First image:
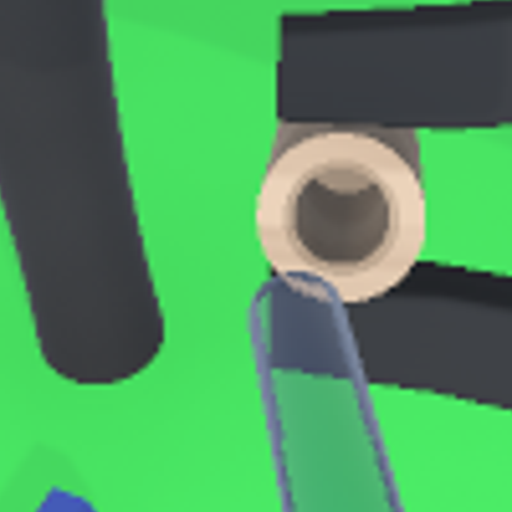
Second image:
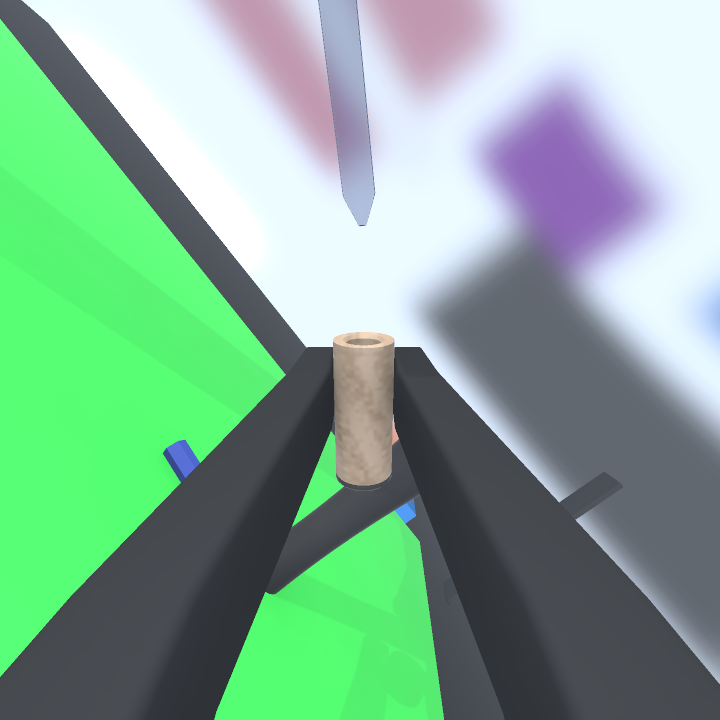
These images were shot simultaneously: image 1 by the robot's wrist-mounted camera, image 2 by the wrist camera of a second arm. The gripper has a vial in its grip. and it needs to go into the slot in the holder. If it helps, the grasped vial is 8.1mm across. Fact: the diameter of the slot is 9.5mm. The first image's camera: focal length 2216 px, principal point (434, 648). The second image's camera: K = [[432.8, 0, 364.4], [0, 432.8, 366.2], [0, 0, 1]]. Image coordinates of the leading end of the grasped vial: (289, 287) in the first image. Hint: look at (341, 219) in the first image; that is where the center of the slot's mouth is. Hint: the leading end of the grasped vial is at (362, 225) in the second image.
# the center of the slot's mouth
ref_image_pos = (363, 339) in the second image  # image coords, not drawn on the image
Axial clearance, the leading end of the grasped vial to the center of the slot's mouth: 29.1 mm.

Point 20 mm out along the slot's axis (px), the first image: (338, 263)
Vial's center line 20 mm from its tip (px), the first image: (310, 375)
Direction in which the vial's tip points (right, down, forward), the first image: [-0.14, -0.48, 0.86]
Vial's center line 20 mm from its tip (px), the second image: (352, 137)
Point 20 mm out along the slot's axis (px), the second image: (363, 263)
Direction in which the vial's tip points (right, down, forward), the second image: [0.11, 0.89, 0.43]
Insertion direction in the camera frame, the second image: [0.00, 0.95, 0.32]
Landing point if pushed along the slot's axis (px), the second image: (362, 335)
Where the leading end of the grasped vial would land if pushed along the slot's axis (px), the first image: (300, 220)

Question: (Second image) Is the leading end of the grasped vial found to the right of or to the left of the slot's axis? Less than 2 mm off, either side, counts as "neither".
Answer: neither

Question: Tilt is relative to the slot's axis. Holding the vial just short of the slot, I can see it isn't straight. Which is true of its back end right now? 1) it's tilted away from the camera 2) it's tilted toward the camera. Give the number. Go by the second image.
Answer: 2

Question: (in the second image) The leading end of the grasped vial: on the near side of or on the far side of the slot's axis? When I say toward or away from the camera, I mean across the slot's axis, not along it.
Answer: Far side
